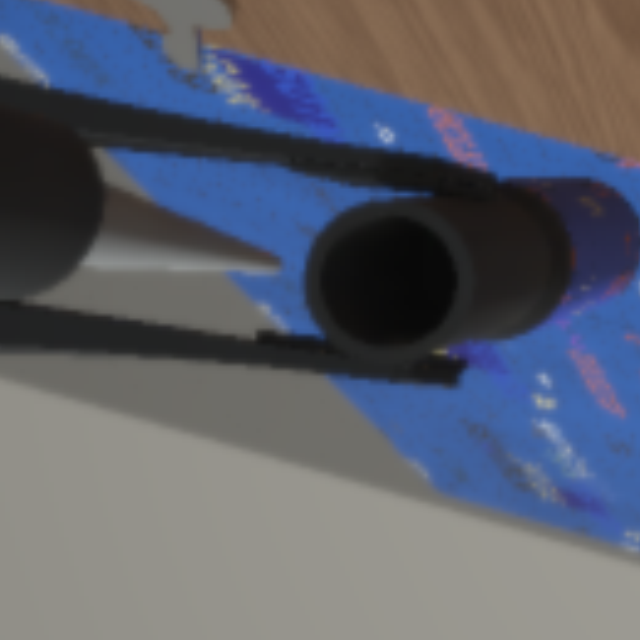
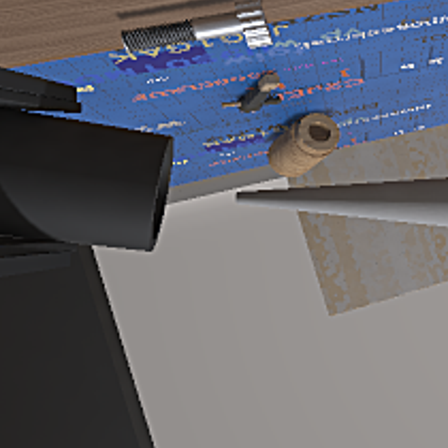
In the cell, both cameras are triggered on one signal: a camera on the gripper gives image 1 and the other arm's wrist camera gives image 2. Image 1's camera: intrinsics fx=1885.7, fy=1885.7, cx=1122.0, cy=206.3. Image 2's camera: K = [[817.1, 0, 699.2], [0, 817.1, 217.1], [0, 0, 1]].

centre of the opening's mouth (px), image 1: (388, 281)
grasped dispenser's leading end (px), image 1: (274, 264)
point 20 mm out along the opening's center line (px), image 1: (329, 293)
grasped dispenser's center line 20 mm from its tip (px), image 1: (157, 238)
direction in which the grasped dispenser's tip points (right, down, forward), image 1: [0.12, 0.15, 0.98]
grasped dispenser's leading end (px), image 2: (237, 197)
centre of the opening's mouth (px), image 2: (162, 193)
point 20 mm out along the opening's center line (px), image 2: (301, 213)
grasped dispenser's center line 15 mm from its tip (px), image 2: (342, 199)
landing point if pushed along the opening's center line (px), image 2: (157, 186)
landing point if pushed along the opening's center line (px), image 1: (308, 259)
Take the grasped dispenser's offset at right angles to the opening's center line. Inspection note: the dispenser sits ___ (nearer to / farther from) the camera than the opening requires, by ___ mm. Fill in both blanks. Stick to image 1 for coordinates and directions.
Farther from, 8.0 mm
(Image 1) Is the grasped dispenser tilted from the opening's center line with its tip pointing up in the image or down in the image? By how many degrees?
down, 12°
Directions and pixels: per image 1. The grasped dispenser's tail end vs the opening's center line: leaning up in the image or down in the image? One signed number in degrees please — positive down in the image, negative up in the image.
-12
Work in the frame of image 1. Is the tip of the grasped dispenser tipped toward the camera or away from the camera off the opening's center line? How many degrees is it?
toward, 10°
